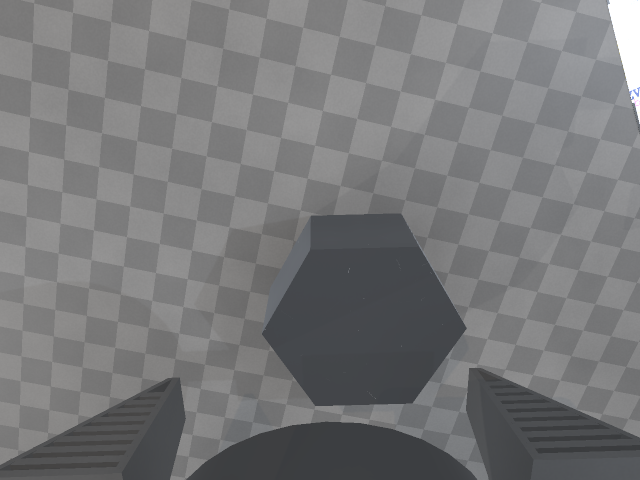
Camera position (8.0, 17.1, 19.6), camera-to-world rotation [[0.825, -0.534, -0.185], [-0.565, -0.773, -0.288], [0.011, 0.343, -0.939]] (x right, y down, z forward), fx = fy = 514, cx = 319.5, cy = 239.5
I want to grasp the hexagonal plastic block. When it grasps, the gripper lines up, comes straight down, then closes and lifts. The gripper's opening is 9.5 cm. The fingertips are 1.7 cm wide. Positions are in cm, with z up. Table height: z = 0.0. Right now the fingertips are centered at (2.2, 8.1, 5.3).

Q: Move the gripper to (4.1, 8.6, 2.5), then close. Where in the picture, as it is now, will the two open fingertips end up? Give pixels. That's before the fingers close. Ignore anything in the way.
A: (231, 318) and (485, 309)

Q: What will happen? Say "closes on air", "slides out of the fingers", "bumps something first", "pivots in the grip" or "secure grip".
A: secure grip

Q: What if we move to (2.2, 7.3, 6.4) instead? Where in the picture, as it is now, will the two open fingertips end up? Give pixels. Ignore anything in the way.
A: (189, 437) and (489, 427)

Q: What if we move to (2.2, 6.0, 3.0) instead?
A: (232, 398) and (477, 390)

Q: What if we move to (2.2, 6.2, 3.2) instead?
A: (226, 396) and (475, 388)

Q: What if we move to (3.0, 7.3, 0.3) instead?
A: (237, 329) and (460, 322)

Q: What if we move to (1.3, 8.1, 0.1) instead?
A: (195, 332) and (415, 325)

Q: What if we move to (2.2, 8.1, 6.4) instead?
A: (172, 420) and (477, 411)
